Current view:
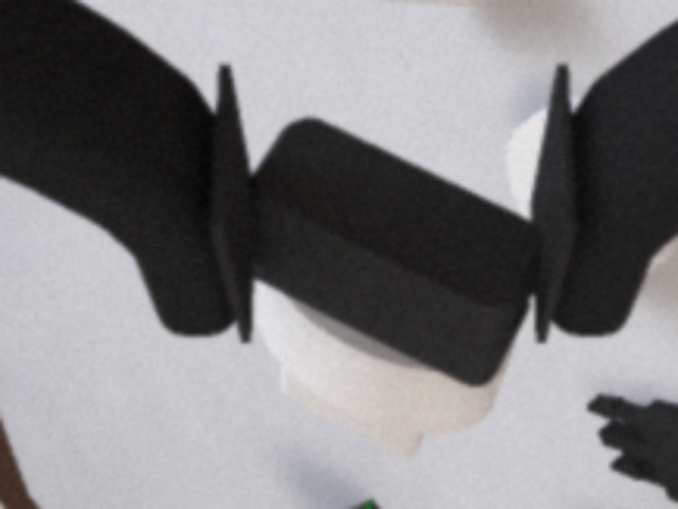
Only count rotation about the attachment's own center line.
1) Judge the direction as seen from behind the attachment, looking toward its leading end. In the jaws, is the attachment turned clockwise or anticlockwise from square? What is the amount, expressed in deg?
Clockwise, 27°
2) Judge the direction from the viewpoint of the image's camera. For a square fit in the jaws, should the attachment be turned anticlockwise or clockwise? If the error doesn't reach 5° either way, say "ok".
Anticlockwise
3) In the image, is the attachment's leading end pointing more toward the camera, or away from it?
Away
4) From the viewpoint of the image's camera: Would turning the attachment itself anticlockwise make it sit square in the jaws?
Yes
